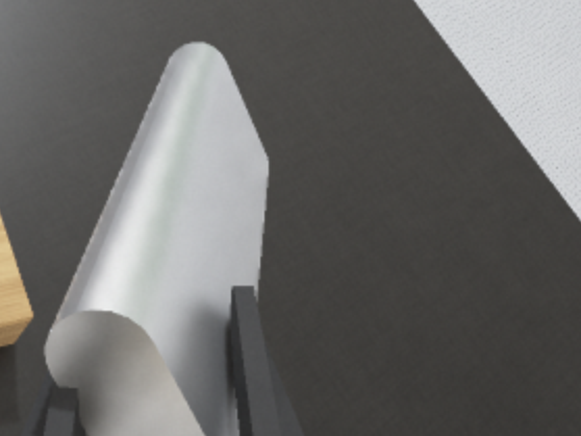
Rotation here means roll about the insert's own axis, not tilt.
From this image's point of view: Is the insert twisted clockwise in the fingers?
No
